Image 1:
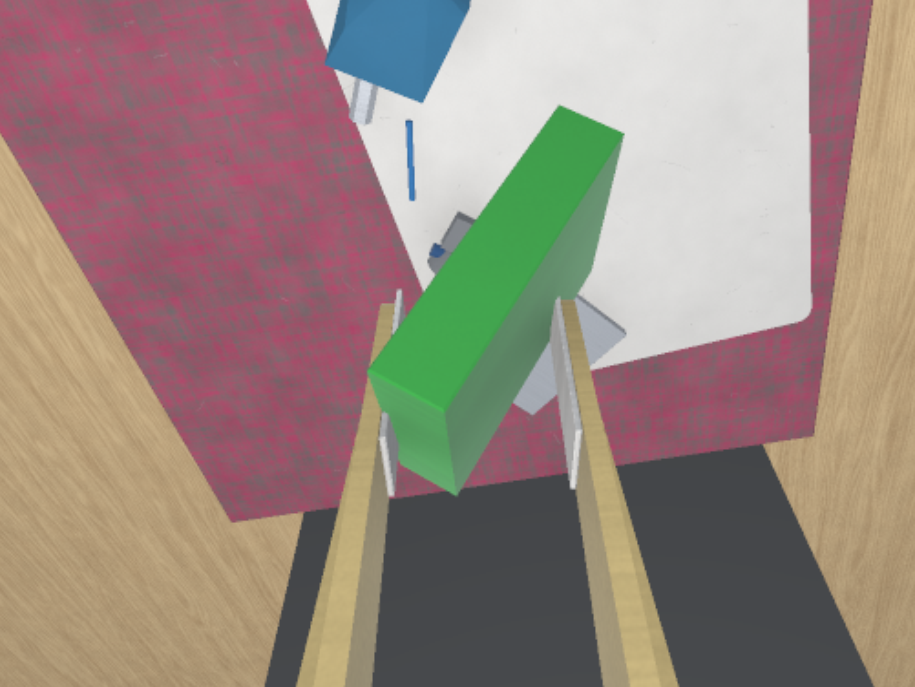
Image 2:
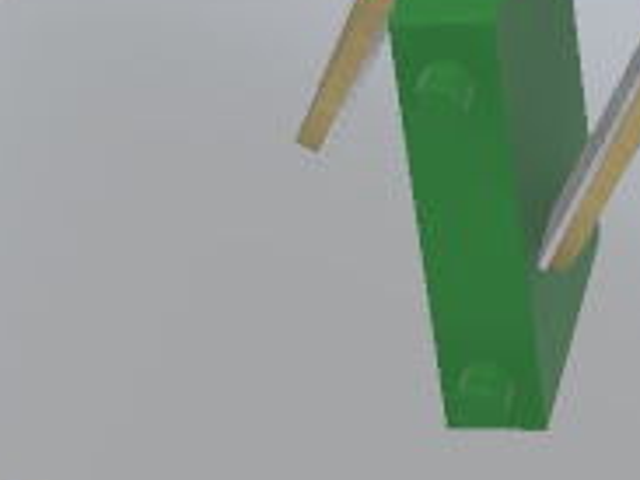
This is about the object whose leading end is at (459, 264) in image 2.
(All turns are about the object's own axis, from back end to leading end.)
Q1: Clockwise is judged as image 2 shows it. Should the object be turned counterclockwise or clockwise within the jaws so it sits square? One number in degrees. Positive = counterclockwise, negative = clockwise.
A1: -32

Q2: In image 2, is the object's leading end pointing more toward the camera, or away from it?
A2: Toward

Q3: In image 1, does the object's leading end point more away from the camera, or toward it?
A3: Away

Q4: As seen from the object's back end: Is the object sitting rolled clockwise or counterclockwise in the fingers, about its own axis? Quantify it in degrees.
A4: 32° clockwise
